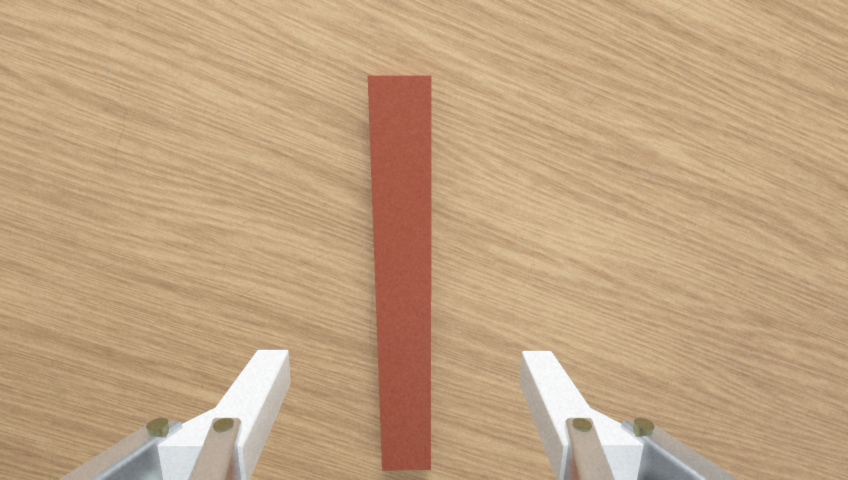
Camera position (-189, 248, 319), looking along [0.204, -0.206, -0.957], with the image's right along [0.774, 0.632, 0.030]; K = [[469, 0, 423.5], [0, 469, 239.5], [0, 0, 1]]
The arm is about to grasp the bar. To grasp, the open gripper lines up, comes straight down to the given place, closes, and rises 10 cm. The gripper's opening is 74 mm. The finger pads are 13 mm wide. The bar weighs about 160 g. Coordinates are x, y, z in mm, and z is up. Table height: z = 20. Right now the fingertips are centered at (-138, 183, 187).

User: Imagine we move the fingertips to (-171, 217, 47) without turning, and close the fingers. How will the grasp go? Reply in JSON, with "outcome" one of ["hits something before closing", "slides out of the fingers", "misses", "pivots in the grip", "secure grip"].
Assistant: {"outcome": "misses"}

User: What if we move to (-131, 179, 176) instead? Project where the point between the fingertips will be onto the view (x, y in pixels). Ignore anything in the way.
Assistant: (417, 368)

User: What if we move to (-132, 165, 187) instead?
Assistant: (386, 414)

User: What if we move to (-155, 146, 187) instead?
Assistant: (298, 416)

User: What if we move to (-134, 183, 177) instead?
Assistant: (415, 358)
